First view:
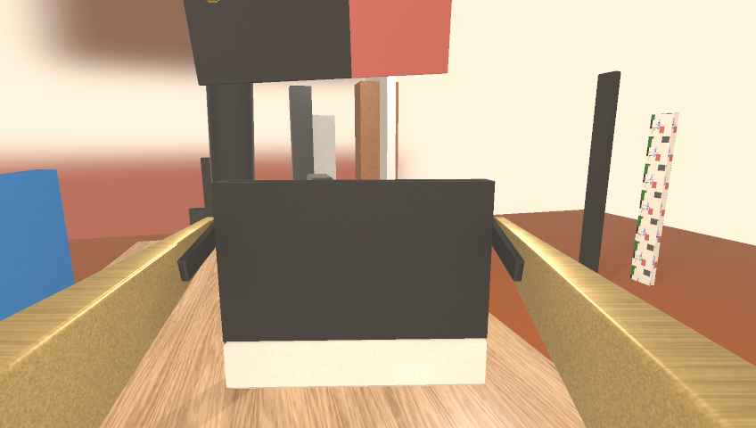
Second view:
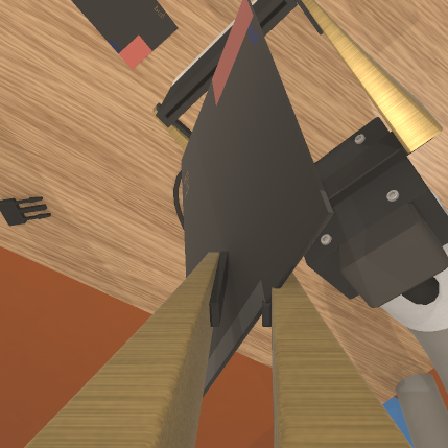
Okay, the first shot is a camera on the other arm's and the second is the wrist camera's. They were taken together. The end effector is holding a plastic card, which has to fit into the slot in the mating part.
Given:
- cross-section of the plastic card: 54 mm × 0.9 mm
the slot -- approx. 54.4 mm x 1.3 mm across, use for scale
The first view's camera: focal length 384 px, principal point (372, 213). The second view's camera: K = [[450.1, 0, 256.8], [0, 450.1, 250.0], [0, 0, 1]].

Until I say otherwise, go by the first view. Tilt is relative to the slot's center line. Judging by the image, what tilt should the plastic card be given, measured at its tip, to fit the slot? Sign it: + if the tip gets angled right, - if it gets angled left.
-1.5°
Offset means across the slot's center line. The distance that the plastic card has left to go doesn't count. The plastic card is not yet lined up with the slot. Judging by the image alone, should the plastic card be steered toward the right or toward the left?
Toward the right
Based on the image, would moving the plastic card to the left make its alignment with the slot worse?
Yes
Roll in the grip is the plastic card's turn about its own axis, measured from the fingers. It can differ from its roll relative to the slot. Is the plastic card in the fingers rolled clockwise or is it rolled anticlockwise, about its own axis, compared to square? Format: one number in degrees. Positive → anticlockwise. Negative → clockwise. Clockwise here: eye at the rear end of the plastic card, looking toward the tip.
-25.3
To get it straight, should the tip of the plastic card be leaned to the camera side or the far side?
Lean it 13.2° to the camera side.
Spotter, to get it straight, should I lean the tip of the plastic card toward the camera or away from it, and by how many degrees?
Toward the camera, 13.2°
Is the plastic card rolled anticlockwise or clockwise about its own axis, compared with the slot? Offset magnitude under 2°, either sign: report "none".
Anticlockwise
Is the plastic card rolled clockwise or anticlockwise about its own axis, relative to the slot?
Anticlockwise
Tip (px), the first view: (339, 78)
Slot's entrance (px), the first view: (354, 180)
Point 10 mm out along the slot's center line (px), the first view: (353, 133)
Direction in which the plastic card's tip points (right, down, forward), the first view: [0.02, 0.92, 0.39]
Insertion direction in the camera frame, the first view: [0.00, 0.99, 0.17]
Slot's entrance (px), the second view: (221, 63)
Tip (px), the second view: (210, 87)
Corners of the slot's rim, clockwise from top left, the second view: (166, 114), (281, 2), (284, 6), (169, 117)
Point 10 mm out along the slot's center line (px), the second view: (219, 71)
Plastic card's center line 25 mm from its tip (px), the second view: (217, 133)
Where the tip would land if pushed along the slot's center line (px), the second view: (215, 69)
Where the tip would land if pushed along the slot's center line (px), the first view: (341, 180)
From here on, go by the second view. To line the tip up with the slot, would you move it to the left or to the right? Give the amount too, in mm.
2 mm right
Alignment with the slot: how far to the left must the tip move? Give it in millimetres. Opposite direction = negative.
-2
